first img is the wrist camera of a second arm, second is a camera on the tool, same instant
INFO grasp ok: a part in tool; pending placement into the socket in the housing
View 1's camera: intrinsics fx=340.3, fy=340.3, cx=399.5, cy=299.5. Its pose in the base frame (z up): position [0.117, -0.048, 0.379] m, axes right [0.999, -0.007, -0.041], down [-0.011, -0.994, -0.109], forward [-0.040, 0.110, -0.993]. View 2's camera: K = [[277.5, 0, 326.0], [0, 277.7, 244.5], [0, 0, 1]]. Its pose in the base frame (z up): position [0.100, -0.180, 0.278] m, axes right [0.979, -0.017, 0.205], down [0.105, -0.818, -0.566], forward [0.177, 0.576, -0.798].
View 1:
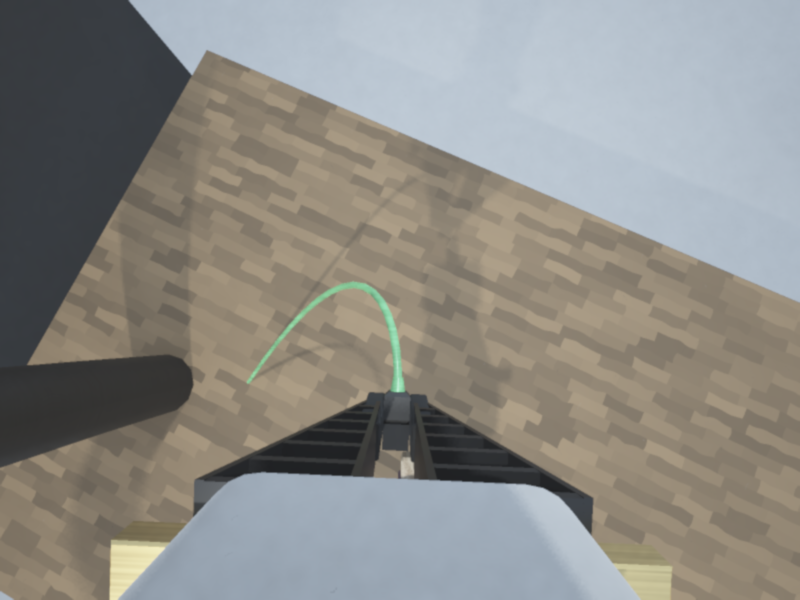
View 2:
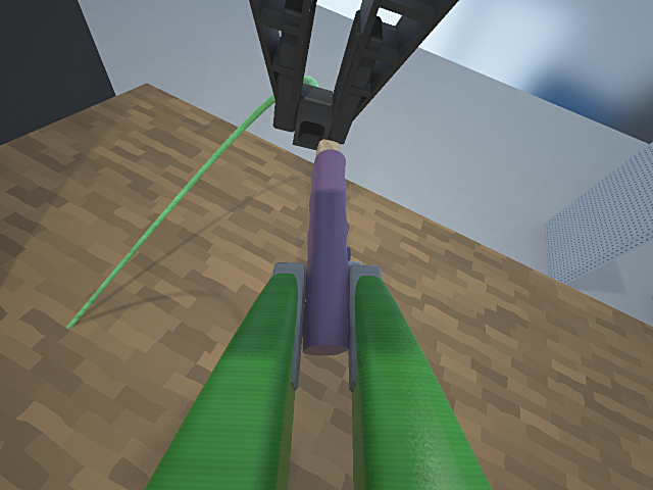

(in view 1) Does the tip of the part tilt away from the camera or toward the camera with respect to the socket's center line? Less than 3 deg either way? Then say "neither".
toward

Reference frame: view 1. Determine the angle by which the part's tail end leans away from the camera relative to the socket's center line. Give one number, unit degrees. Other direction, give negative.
+7

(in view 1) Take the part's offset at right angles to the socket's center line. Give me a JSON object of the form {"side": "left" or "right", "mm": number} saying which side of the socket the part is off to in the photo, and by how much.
{"side": "right", "mm": 6.2}

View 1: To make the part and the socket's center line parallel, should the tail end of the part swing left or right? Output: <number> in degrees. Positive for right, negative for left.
-2

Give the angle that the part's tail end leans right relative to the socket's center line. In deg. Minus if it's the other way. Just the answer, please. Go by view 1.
+2

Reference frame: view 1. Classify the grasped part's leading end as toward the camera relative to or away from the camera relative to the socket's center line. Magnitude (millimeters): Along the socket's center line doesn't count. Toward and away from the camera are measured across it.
away, 1.4 mm

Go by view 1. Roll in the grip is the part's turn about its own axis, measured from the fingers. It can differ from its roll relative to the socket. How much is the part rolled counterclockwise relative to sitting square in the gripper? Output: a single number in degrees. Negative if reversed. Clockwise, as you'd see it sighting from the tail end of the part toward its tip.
-14
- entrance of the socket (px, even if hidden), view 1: (395, 446)
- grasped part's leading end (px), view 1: (409, 454)
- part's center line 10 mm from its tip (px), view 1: (409, 476)
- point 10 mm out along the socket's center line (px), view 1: (394, 470)
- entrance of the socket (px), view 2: (311, 134)
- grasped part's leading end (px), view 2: (328, 147)
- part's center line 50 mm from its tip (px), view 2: (325, 287)
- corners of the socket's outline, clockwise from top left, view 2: (301, 119), (326, 126), (320, 147), (296, 142)
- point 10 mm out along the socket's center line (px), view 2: (309, 152)
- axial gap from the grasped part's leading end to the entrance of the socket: 3.3 mm
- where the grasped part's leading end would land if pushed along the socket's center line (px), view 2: (328, 141)
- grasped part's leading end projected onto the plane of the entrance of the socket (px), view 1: (409, 446)
